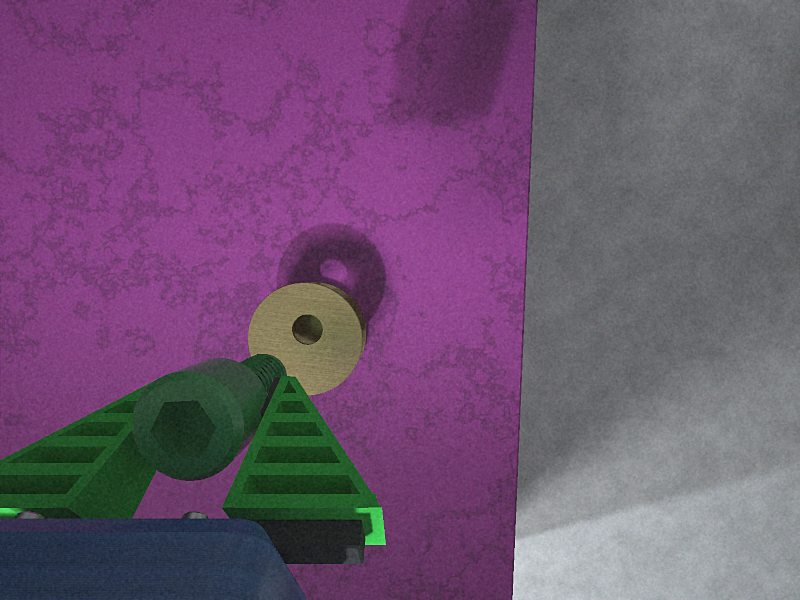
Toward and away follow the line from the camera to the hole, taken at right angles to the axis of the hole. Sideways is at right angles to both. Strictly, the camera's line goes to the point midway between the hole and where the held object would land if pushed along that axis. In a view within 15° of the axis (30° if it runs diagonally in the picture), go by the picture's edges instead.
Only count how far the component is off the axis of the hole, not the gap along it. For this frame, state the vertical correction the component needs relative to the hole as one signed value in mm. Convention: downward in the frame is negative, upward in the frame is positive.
+9.0 mm

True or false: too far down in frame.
True

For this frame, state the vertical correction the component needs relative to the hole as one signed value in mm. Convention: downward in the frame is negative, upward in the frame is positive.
+9.0 mm
